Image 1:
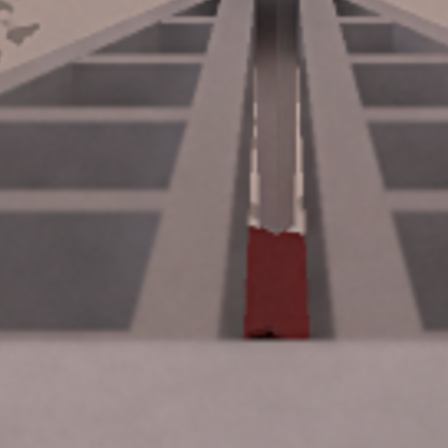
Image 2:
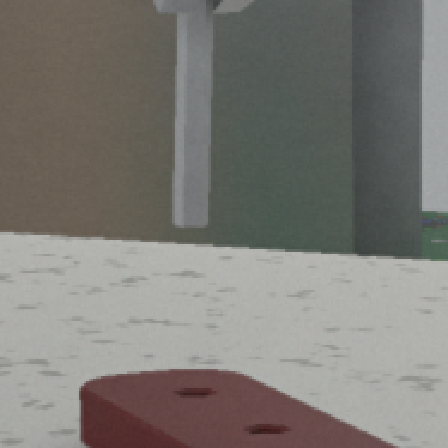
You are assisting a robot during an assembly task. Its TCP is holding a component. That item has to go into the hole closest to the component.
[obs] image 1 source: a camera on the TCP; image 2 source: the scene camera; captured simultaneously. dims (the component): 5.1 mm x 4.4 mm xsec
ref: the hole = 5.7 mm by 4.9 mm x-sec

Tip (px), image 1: (276, 218)
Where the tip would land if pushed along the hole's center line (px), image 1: (282, 322)
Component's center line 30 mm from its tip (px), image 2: (195, 18)
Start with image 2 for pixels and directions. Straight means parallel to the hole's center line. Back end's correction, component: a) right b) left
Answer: b
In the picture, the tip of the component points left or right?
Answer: left
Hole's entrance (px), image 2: (195, 392)
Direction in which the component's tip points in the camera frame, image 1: [0.00, 0.70, 0.71]
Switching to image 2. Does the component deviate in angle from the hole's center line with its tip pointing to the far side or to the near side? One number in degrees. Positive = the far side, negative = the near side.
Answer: -0.2
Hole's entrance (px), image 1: (266, 348)
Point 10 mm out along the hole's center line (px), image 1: (263, 307)
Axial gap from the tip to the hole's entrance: 23.9 mm
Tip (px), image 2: (190, 225)
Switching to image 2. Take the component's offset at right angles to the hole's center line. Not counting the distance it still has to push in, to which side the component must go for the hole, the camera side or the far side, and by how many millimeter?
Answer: To the camera side, 4.4 mm.
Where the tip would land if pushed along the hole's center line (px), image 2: (193, 386)
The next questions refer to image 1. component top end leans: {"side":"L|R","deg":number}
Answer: {"side":"R","deg":1.9}
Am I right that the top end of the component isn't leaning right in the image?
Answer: No
